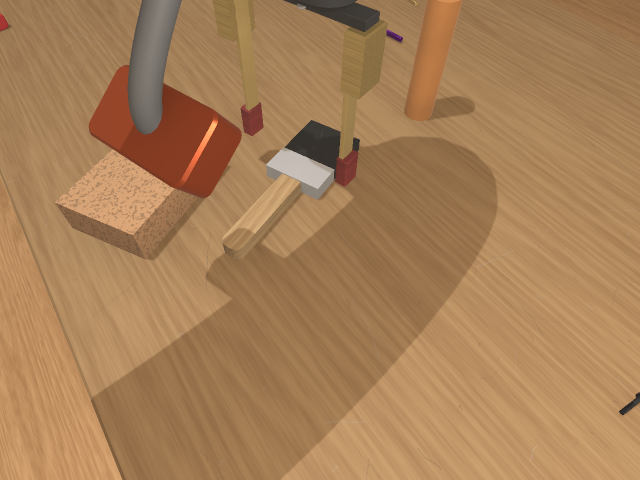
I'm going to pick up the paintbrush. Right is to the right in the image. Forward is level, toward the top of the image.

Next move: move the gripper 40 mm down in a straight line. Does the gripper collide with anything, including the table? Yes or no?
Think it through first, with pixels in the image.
Path of the gripper's tip: (297, 153) to (298, 188)
Height above the table: 32 mm to -8 mm
After 33 mm, a finger hits the table at (256, 164).
Answer: Yes
